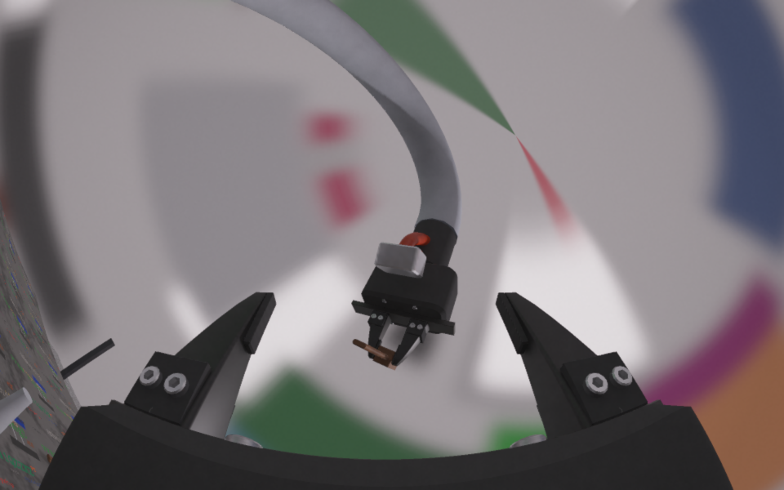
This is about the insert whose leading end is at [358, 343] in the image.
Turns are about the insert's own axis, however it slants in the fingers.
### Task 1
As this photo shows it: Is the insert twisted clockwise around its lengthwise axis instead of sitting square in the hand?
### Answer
yes
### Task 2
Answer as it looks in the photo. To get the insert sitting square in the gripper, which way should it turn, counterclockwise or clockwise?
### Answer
counterclockwise
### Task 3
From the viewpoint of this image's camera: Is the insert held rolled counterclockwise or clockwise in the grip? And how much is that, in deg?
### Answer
clockwise, 7°
